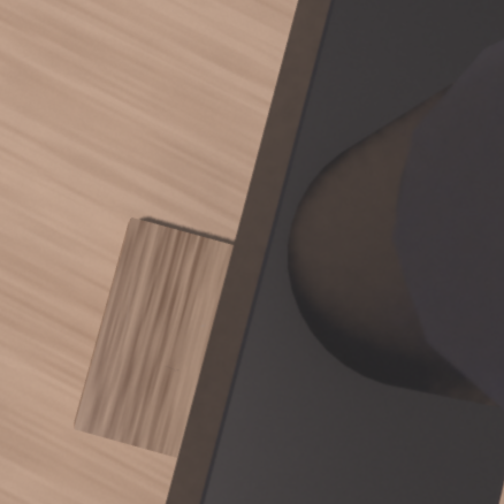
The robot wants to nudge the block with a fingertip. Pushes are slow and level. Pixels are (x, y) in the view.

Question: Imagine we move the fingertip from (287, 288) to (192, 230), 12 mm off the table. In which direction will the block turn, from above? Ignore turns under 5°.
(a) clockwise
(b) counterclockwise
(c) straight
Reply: b
